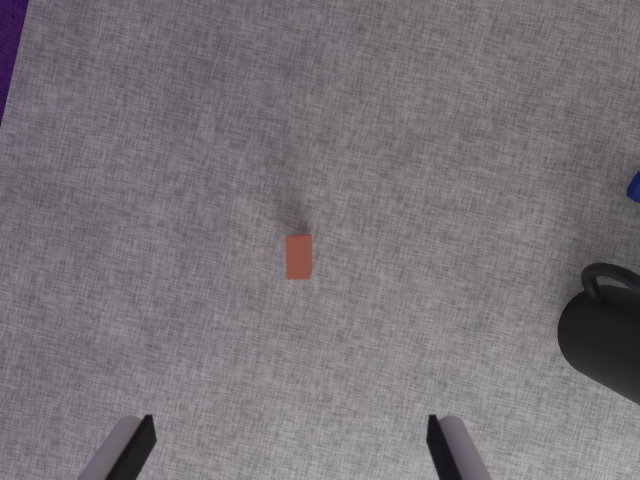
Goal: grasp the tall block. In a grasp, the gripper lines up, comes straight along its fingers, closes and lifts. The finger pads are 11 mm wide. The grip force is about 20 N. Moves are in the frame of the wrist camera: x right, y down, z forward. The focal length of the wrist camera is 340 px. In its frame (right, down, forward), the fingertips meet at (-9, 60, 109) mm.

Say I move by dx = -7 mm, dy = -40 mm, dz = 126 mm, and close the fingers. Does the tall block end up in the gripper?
Yes
